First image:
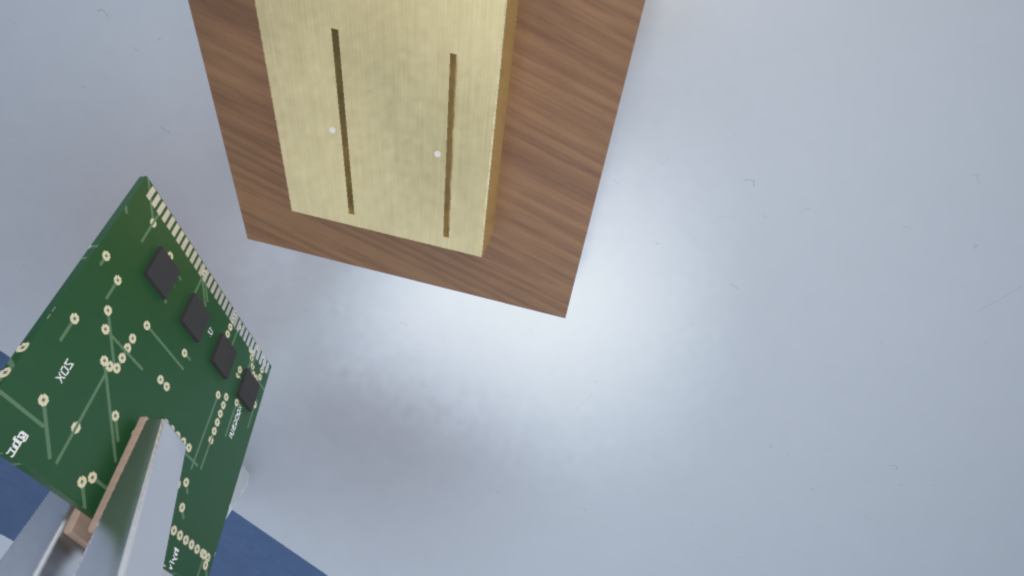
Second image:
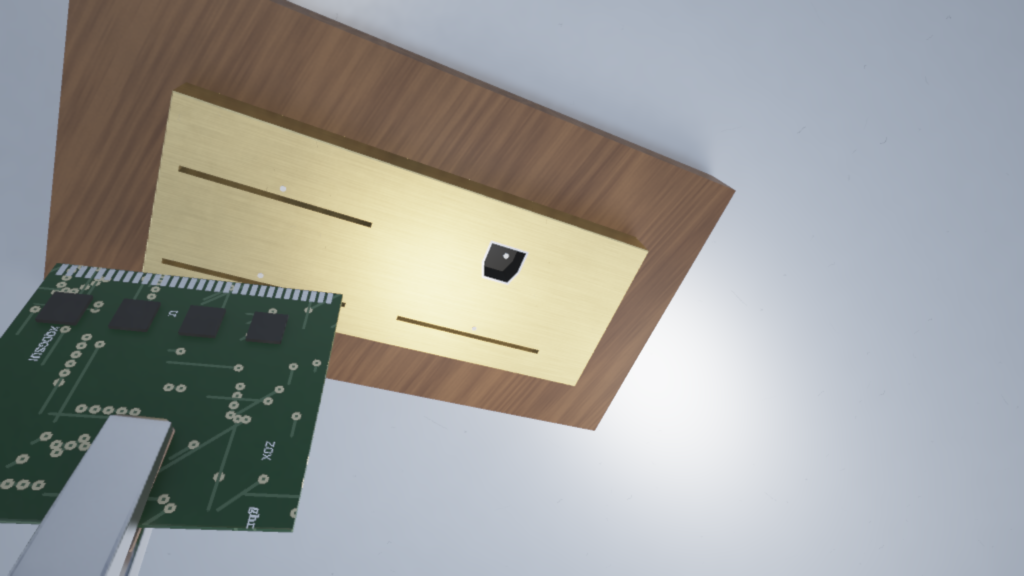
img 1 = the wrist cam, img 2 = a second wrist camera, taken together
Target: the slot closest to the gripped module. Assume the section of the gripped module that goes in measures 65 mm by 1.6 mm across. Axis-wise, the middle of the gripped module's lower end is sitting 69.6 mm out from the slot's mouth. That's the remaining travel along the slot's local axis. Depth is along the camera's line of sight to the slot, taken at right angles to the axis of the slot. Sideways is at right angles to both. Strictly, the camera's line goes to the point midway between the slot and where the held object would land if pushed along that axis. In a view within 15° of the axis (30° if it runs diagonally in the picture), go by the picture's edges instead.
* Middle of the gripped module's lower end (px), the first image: (216, 285)
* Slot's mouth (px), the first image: (344, 132)
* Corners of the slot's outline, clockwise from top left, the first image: (331, 30), (338, 31), (354, 213), (348, 212)
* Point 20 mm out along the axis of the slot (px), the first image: (314, 162)
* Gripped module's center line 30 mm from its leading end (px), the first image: (172, 384)
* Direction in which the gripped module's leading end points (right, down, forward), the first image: [-0.06, -0.70, 0.71]
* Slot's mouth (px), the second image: (280, 198)
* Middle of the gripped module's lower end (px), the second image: (206, 280)
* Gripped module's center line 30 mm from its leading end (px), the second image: (161, 379)
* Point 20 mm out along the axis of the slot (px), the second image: (271, 219)
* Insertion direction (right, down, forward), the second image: [-0.20, -0.48, 0.86]
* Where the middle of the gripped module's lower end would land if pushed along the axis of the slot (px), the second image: (257, 187)
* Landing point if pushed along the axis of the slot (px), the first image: (342, 153)
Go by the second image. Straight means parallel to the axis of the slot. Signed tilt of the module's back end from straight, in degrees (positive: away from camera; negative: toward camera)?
+17°
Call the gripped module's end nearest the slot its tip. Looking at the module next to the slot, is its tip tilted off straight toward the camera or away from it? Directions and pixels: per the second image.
Its tip is tilted off toward the camera.
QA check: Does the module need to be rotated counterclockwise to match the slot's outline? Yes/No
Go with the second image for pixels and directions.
No
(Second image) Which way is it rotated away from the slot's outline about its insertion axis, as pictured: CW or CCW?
CCW
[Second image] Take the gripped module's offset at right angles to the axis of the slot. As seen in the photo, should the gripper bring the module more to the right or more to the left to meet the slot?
It should bring it more to the right.
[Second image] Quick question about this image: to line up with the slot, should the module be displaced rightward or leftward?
It should be displaced rightward.
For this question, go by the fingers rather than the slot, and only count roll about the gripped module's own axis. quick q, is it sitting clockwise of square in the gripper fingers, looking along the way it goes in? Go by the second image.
no
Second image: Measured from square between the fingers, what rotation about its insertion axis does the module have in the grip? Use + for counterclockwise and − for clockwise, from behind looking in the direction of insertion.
5°
